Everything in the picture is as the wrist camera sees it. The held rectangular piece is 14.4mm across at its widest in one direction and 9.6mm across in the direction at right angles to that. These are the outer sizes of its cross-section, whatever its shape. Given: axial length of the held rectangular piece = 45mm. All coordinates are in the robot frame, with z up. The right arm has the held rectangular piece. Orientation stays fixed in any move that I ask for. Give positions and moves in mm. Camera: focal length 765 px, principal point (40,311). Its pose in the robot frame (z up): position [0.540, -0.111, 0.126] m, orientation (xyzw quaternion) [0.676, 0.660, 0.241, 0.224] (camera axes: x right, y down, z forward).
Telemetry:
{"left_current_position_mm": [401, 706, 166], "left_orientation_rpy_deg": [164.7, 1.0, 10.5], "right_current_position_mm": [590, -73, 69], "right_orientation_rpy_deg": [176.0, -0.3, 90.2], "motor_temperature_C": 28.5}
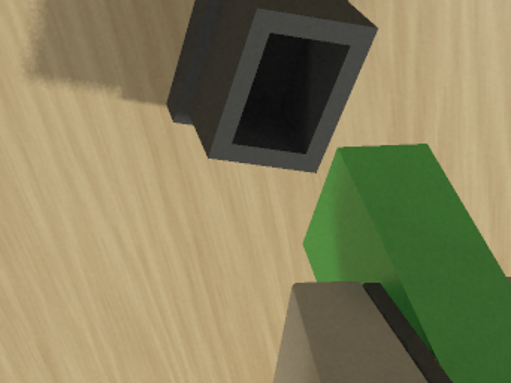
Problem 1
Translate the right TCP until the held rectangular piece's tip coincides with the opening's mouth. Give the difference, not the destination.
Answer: [0, 0, -28]
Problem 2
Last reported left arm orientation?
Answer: [164.7, 1.0, 10.5]
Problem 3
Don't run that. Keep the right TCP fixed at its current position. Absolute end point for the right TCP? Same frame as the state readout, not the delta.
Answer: [590, -73, 69]
